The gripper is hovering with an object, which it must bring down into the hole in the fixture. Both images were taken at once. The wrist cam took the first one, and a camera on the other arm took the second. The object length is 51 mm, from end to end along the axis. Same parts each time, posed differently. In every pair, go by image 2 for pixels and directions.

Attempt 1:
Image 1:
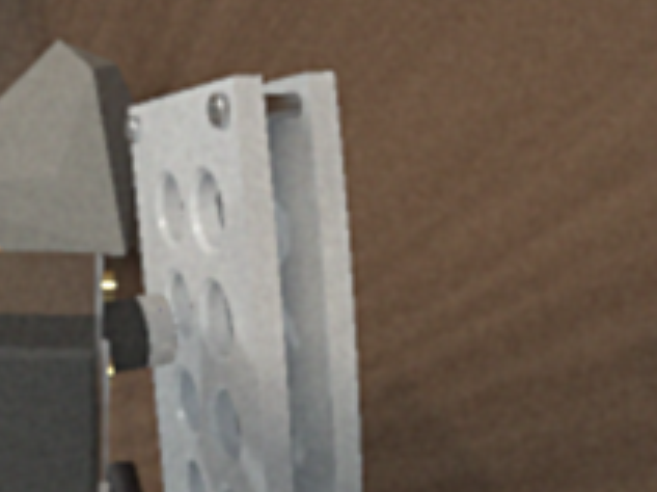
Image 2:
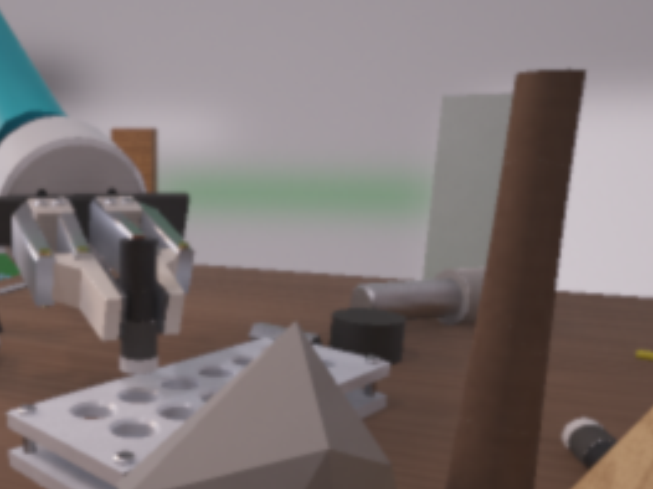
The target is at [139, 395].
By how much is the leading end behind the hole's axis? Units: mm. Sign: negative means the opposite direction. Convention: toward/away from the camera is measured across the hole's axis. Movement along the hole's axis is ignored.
0.0

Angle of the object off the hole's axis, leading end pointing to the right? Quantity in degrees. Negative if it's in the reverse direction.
0

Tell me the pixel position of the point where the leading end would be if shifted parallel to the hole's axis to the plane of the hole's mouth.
[139, 395]

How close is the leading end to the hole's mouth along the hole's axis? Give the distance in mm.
10.7 mm

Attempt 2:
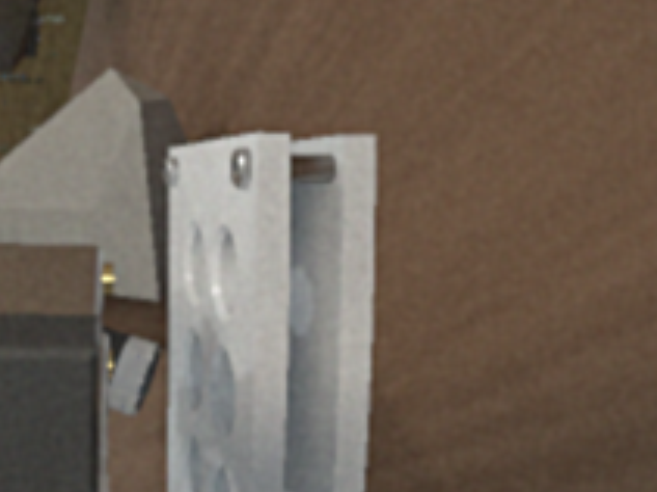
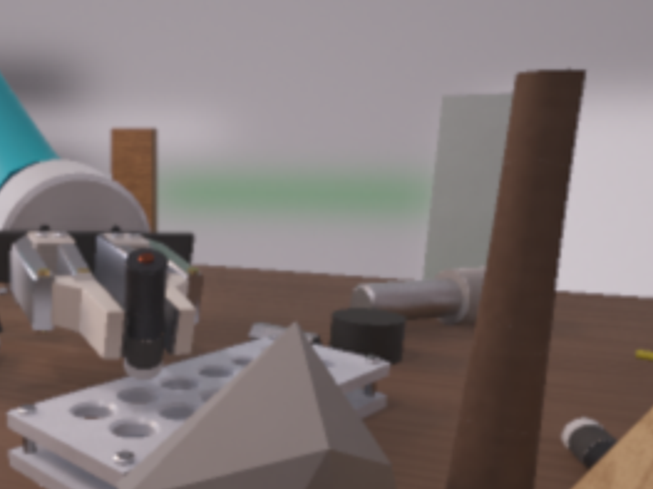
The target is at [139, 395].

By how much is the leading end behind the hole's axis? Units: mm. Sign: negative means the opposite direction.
-4.5

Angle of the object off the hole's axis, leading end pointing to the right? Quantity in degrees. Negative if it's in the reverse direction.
-1

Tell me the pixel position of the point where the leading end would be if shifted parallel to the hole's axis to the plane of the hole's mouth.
[143, 399]

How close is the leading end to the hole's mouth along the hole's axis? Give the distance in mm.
13.0 mm

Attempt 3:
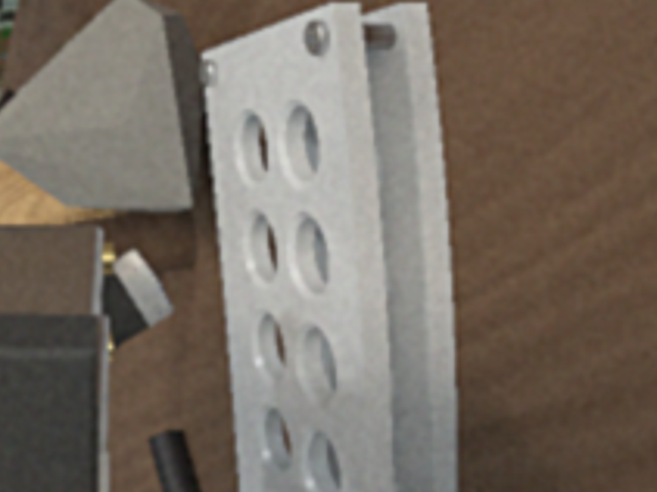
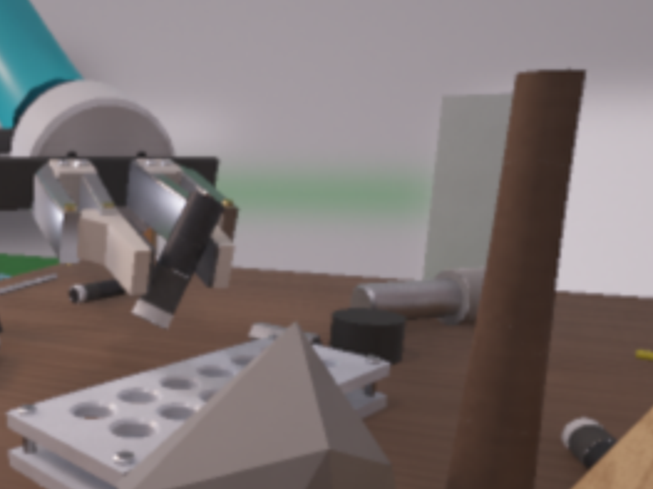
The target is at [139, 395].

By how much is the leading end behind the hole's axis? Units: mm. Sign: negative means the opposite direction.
-3.0

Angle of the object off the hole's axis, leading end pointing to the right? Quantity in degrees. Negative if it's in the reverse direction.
-26

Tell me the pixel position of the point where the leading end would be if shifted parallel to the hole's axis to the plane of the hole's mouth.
[149, 398]

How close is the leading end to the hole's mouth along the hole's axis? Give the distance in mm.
30.5 mm

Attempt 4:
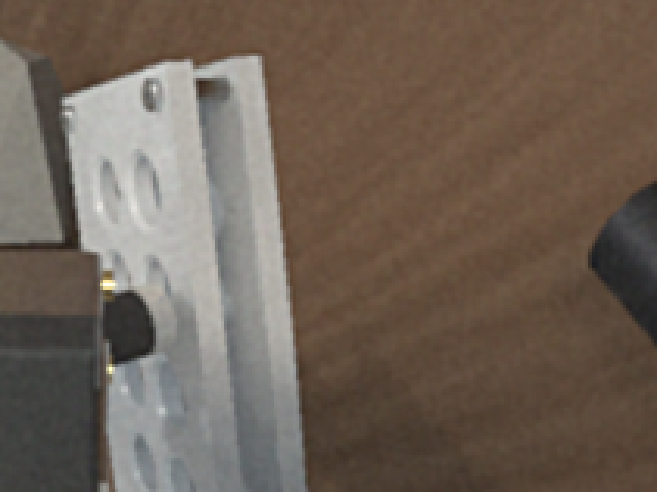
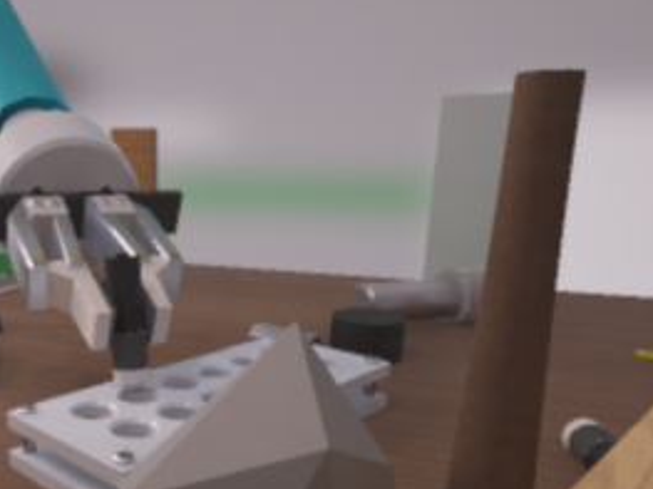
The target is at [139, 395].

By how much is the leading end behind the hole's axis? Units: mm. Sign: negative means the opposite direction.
+7.5

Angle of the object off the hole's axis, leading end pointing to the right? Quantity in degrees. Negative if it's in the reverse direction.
+4

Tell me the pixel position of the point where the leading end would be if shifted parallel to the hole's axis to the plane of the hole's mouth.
[132, 388]

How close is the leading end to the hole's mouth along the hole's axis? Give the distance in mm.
2.9 mm

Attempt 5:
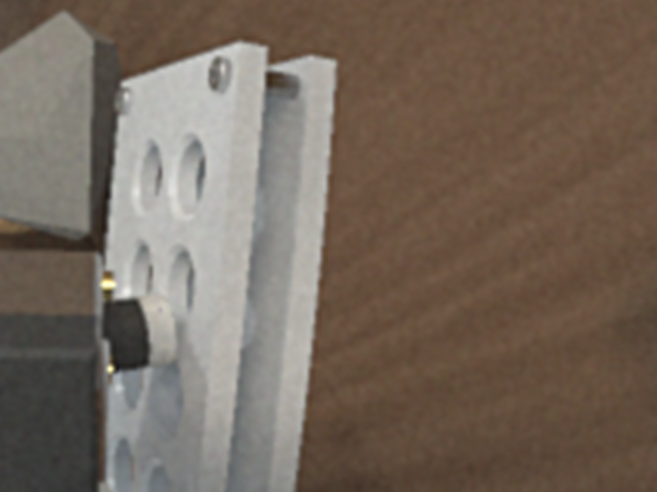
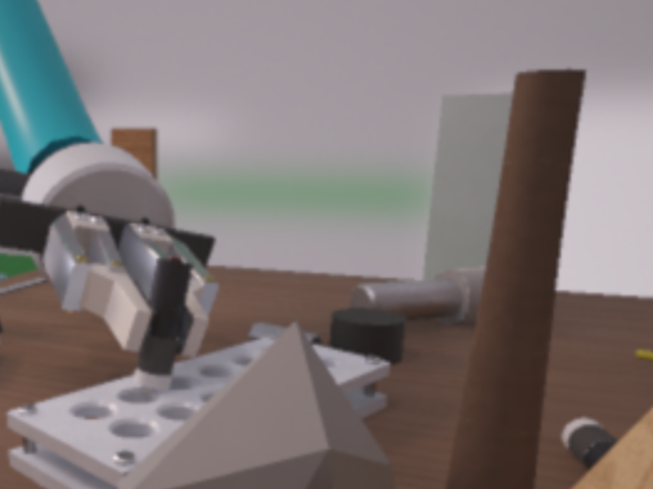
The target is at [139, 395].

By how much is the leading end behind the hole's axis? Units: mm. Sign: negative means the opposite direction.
+6.6

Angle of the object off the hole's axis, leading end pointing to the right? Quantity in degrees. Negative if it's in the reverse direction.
-10

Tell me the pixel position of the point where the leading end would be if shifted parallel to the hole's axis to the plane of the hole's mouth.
[151, 389]

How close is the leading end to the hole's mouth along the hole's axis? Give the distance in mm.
2.0 mm

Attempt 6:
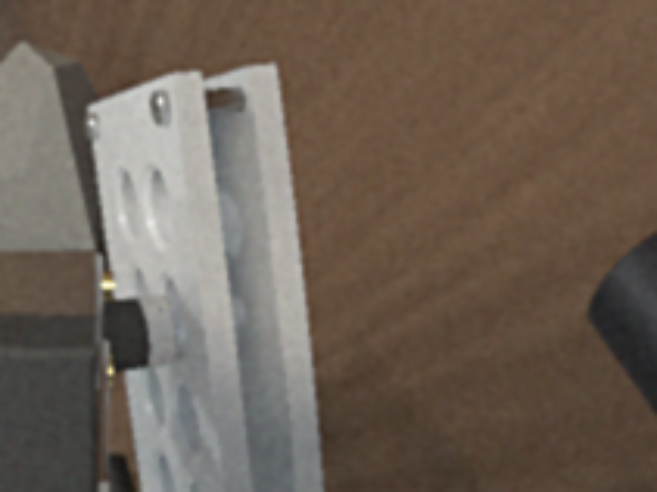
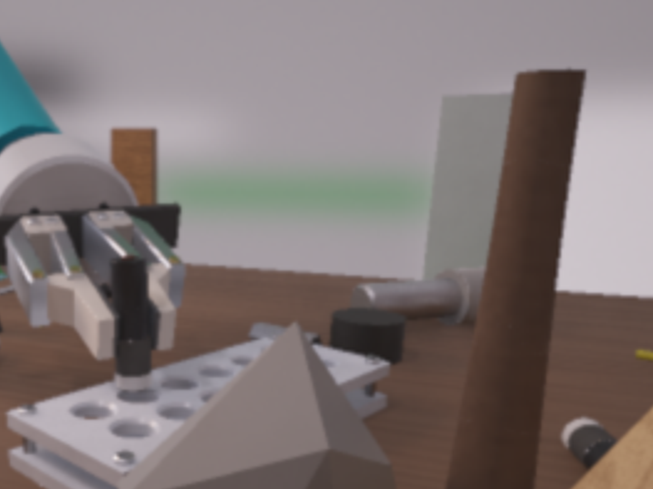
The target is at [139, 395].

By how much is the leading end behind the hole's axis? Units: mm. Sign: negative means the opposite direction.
+4.3

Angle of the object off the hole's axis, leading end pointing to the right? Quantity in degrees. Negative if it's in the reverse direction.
+2

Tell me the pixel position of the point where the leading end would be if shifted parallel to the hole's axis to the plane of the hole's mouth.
[134, 391]

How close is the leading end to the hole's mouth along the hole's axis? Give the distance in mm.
2.8 mm
